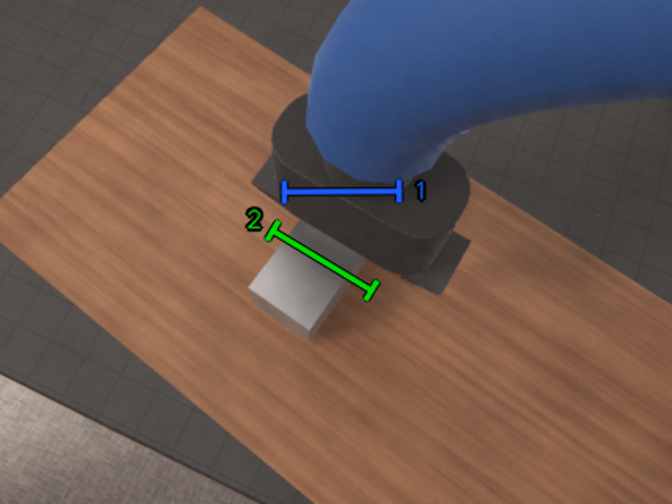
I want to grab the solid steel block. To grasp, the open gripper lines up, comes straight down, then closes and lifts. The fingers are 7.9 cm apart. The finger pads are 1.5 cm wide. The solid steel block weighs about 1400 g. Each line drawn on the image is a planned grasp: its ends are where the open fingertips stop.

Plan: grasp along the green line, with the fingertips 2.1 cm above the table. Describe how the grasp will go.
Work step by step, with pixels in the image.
Open fingertips: (272, 230) and (371, 290)
Way in: clear.
The fingers overlap it by 1.8 cm from their tips.
Width at the pads: 4.8 cm
Once gripped, the pads press on it head-on.
Weight: about 1400 g
Center of mass: (321, 258), 0.1 cm horizontally from the middle of where it's gripped
The pads can hold that.
Answer: It's held firmly, and lifts cleanly.
